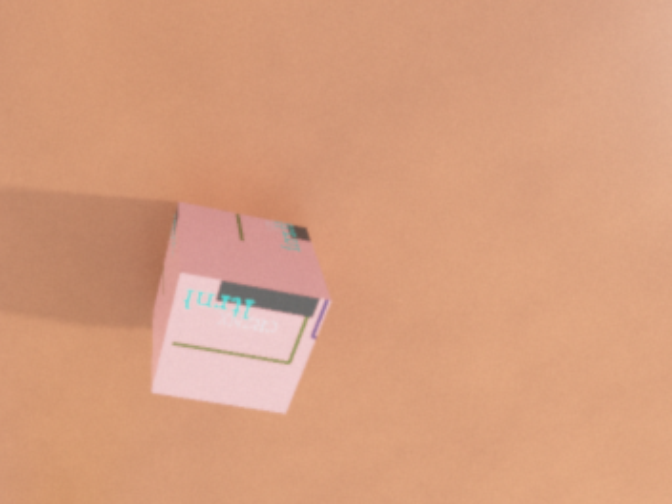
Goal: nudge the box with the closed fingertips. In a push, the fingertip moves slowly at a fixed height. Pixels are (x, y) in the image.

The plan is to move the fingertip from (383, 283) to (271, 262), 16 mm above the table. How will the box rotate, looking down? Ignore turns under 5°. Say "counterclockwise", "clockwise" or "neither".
counterclockwise
